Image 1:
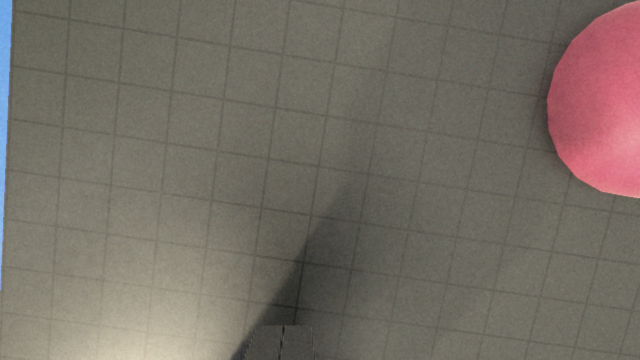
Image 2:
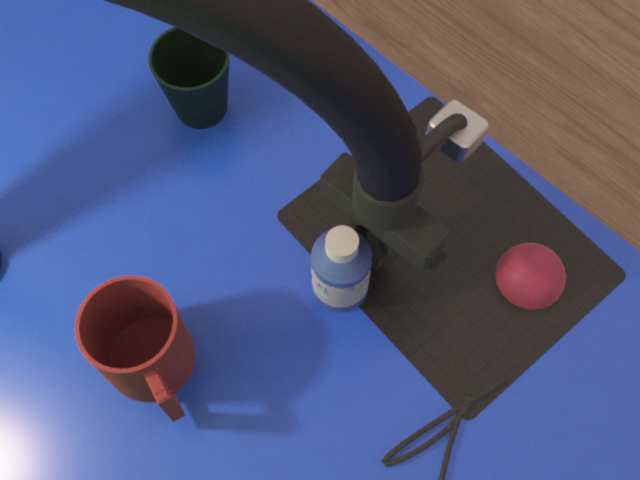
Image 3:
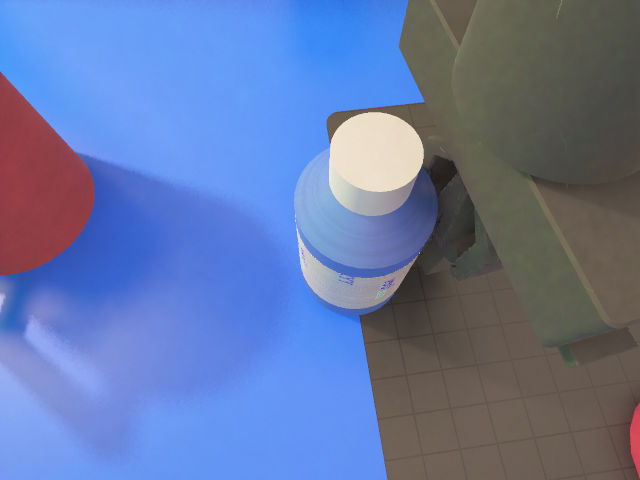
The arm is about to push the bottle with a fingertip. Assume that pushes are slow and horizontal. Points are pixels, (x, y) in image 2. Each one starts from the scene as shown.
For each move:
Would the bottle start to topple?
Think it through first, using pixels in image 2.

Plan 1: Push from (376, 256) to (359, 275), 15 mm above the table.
Center of mass: (340, 268)
The push is 15 mm up, and the edge of the base is 26 mm past the center of mass.
Tipping takes table friction over about 1.7, and most tables have less.
Answer: No.

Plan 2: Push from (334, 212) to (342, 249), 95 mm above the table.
Center of mass: (340, 268)
The push is 95 mm up, and the edge of the base is 26 mm past the center of mass.
Tipping takes table friction over about 0.3, and most tables have more.
Answer: Yes.
